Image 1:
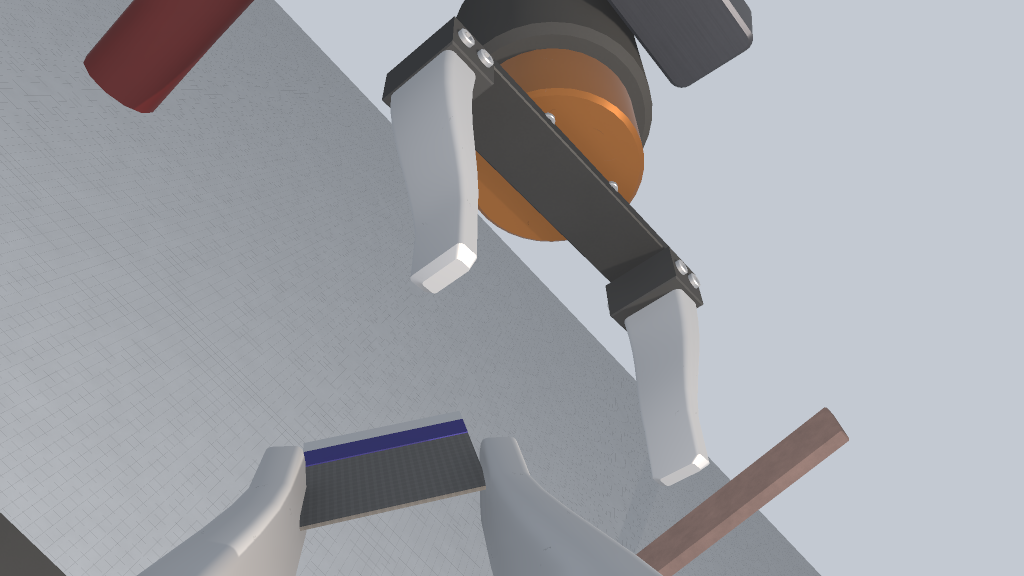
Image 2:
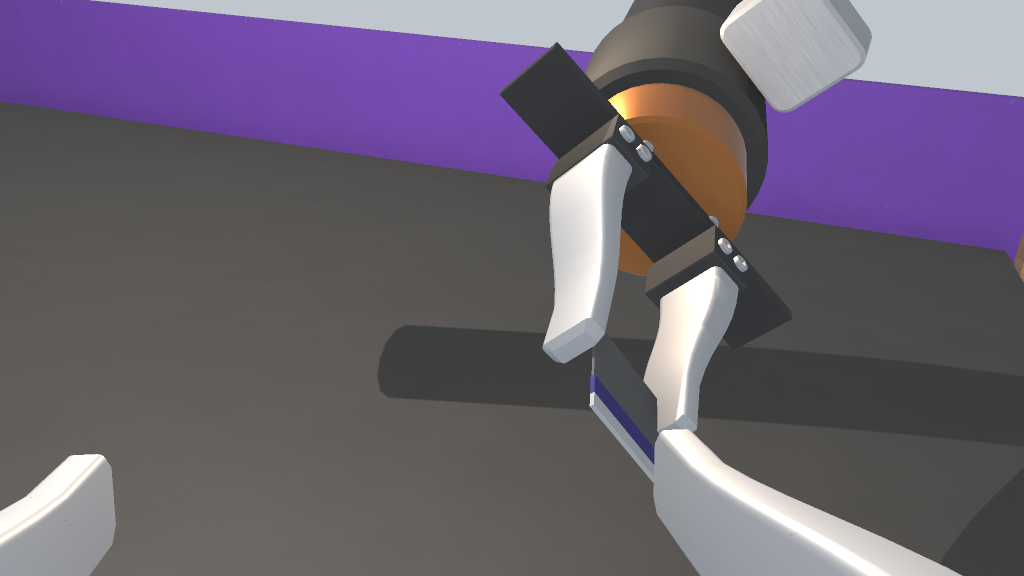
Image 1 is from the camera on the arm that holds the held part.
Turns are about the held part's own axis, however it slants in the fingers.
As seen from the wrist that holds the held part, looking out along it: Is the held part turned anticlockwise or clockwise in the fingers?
Anticlockwise
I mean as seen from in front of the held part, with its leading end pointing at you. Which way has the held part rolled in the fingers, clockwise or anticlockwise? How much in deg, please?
Clockwise, 8.3°
